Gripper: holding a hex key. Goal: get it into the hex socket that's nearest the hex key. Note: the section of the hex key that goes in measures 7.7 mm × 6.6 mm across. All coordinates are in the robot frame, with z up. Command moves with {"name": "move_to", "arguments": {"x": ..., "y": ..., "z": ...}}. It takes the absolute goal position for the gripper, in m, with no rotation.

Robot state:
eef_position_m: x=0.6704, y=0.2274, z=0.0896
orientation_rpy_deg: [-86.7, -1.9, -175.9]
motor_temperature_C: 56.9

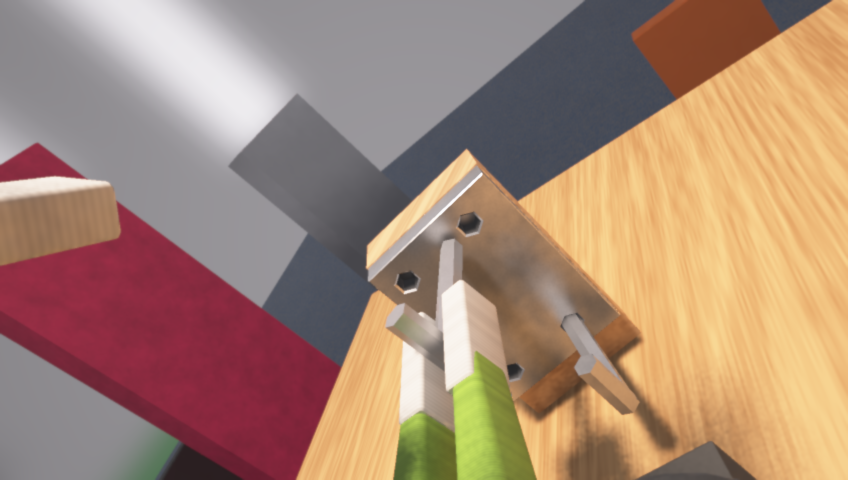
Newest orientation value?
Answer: [-86.7, -1.9, -175.9]
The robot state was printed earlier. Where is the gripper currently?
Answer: x=0.6704, y=0.2274, z=0.0896
